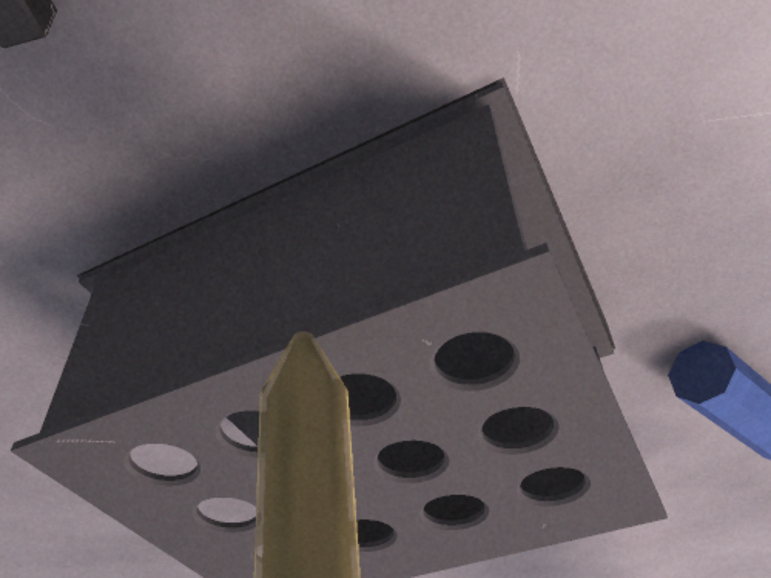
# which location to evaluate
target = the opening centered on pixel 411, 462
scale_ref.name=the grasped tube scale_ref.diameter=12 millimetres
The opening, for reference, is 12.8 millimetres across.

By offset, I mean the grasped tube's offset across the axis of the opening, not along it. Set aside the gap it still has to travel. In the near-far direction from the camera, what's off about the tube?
It's too near the camera.

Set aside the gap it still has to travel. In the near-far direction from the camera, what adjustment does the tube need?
Move it farther from the camera.

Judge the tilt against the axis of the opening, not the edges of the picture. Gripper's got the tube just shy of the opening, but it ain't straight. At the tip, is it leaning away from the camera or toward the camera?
Toward

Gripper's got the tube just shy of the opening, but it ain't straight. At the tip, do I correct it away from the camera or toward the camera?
Away

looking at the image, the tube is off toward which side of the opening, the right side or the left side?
the left side

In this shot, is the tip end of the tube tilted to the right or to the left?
It's tilted to the left.

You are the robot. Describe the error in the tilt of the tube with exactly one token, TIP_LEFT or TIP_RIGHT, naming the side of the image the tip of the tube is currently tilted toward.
TIP_LEFT
